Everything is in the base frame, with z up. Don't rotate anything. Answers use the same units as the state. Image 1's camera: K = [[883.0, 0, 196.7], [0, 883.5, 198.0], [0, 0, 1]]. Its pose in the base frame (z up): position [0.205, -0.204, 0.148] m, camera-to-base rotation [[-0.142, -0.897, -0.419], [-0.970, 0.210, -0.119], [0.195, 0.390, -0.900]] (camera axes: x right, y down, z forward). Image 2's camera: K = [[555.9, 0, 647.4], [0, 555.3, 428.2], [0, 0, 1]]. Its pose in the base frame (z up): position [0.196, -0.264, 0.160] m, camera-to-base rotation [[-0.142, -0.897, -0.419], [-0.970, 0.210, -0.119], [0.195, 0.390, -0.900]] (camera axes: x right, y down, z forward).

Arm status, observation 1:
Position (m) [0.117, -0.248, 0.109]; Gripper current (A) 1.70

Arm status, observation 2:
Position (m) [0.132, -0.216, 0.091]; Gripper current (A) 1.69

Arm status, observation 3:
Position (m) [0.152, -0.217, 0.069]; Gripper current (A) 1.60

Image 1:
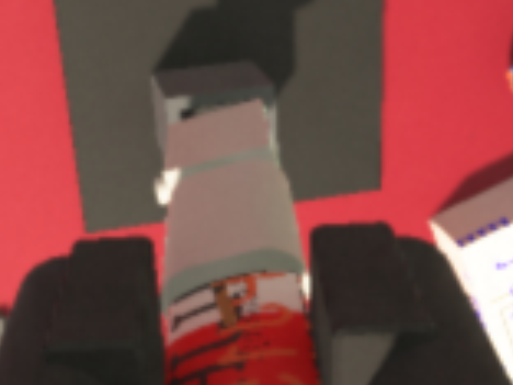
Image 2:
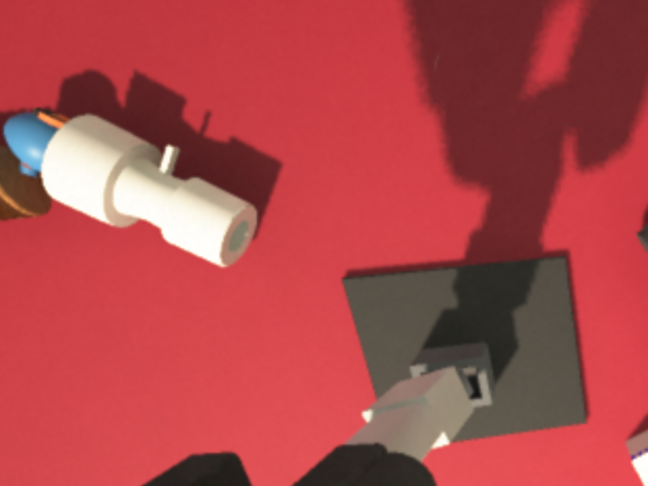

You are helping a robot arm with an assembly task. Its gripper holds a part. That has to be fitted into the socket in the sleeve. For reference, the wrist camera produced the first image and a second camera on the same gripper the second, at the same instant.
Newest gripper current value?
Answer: 1.60 A

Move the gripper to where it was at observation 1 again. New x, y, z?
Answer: [0.117, -0.248, 0.109]

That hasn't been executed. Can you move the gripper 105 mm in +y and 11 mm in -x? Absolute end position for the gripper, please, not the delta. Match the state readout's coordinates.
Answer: [0.141, -0.112, 0.069]

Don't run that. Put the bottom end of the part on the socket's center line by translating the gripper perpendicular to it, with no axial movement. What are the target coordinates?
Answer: [0.150, -0.217, 0.069]
